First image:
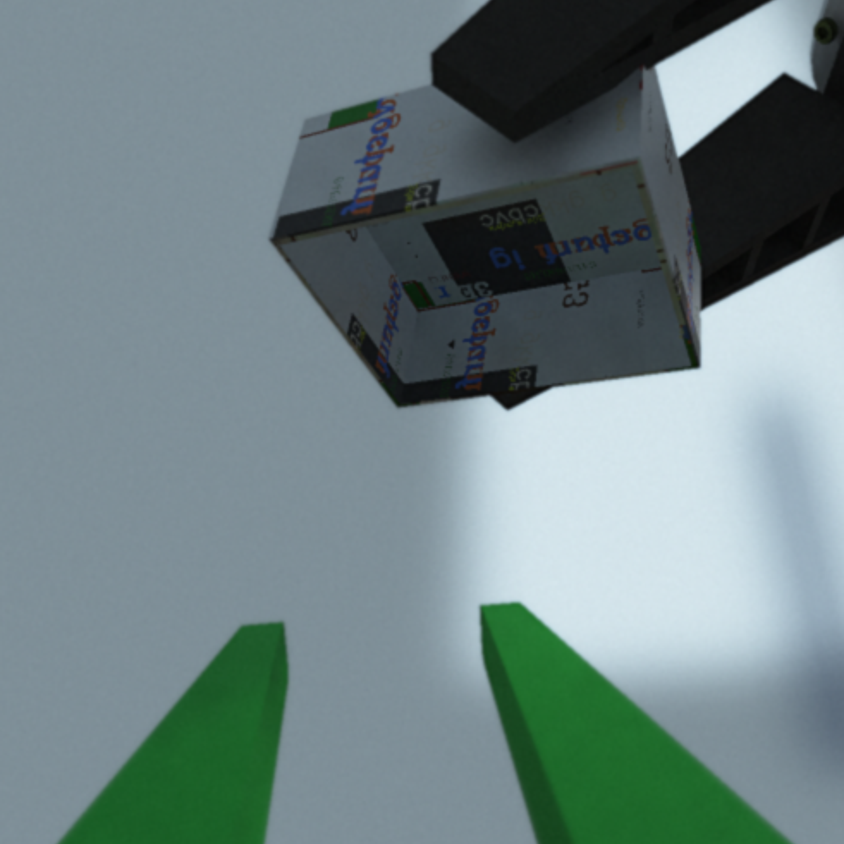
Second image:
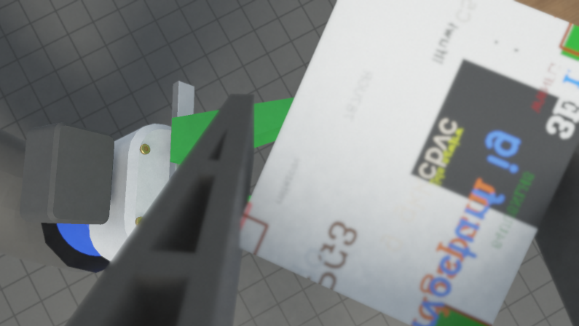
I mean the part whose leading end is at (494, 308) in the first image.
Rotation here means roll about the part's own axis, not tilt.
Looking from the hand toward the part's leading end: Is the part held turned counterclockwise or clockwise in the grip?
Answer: Clockwise
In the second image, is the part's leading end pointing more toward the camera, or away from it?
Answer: Away
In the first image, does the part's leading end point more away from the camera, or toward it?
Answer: Toward
